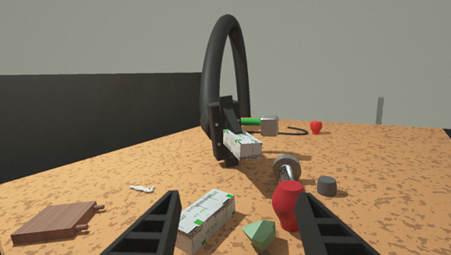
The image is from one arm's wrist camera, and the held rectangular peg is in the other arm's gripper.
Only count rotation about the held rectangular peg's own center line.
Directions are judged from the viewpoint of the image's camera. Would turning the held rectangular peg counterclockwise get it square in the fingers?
Yes

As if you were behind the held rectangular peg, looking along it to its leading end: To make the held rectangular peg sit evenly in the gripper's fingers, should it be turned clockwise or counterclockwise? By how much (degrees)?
8.0 degrees clockwise

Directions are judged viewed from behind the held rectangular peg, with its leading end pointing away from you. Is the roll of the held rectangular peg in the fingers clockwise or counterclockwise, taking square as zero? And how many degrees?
8.0 degrees counterclockwise
